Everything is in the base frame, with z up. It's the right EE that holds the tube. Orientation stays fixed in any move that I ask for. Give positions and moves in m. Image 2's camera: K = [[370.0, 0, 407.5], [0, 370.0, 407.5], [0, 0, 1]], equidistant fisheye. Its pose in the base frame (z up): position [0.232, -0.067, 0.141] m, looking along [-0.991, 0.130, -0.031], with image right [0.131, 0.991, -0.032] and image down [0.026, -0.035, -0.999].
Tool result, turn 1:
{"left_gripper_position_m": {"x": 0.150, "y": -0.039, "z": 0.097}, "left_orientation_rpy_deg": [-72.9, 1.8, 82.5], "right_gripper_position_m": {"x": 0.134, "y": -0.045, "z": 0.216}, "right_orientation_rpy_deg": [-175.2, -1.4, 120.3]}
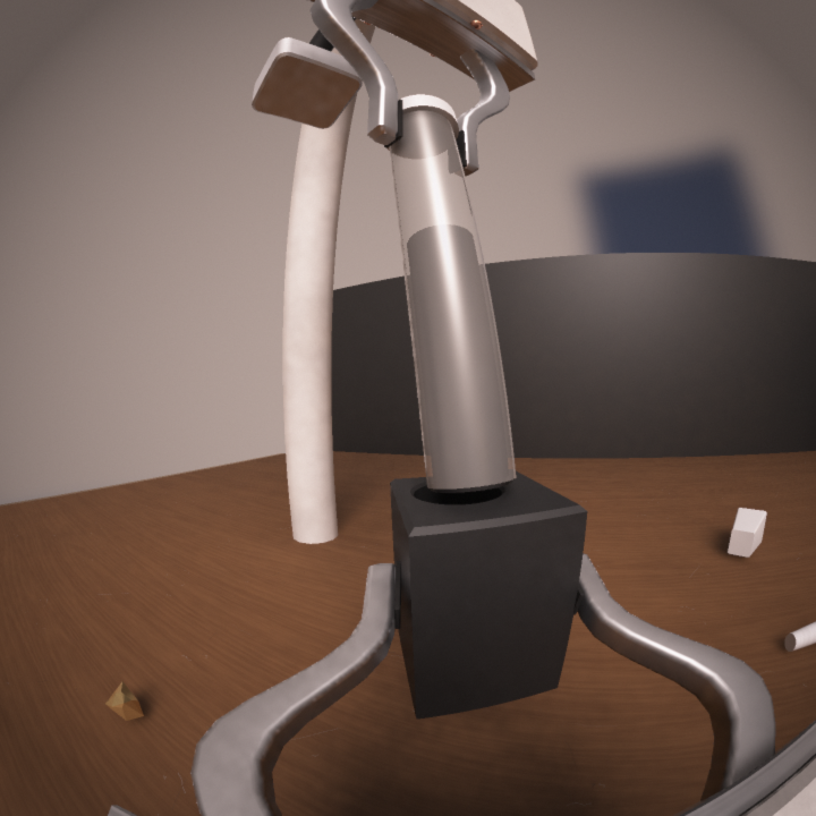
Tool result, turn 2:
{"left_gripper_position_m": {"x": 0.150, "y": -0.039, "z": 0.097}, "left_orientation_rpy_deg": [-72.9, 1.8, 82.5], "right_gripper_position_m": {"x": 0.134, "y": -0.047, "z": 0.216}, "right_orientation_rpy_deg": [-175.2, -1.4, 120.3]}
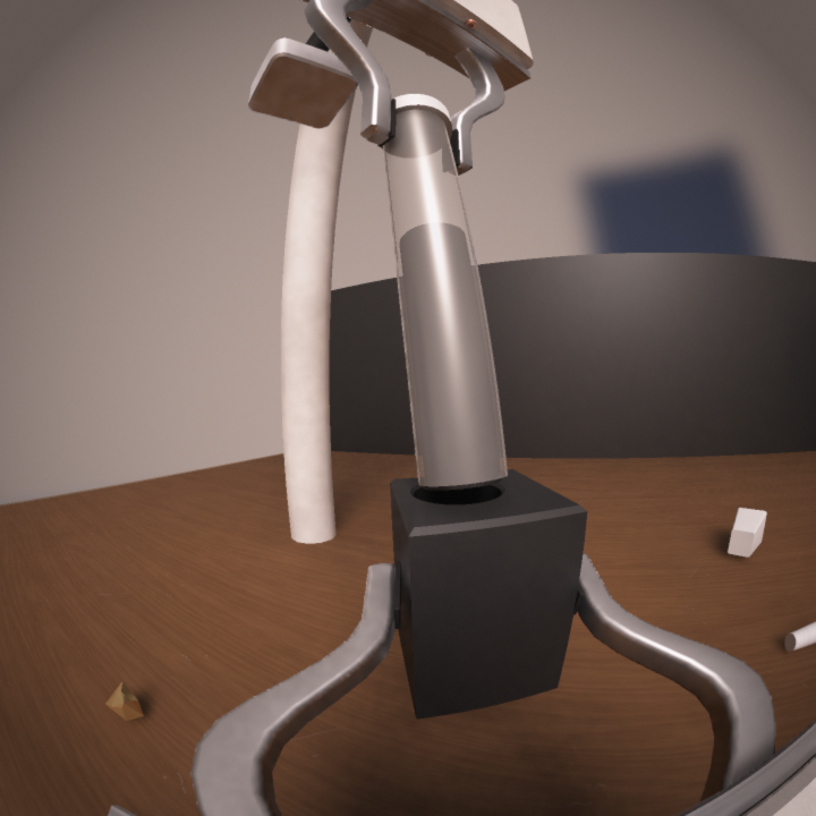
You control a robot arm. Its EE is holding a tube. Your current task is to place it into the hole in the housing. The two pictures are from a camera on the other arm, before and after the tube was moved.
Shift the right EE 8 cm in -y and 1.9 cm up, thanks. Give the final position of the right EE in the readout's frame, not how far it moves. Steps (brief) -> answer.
Now at {"x": 0.134, "y": -0.047, "z": 0.216}
Move by {"x": 0.000, "y": -0.080, "z": 0.019}
x: 0.134 + 0.000 = 0.134
y: -0.047 - 0.080 = -0.127
z: 0.216 + 0.019 = 0.235
Answer: {"x": 0.134, "y": -0.127, "z": 0.235}

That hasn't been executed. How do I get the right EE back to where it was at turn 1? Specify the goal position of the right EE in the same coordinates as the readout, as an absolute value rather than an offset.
{"x": 0.134, "y": -0.045, "z": 0.216}
